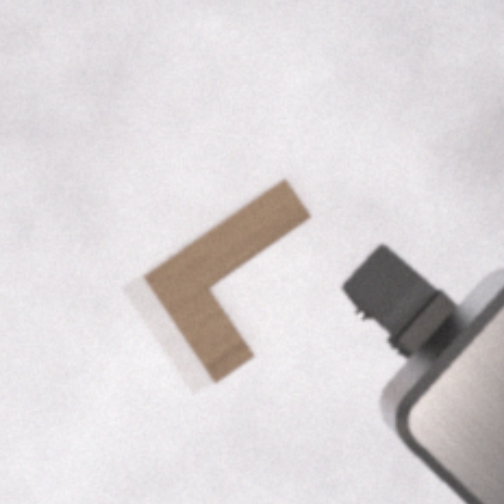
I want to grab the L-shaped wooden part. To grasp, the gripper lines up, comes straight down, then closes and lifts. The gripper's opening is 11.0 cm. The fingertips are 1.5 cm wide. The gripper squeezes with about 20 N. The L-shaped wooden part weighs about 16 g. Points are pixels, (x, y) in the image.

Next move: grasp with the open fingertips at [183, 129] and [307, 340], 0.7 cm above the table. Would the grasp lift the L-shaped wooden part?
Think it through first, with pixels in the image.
Way in: clear.
The fingers overlap it by 0.4 cm from their tips.
Width at the pads: 2.1 cm
Once gripped, the pads press on it head-on.
Weight: about 16 g
Center of mass: [223, 274], 2.0 cm horizontally from the middle of where it's gripped
The pads can hold that.
Answer: Yes.
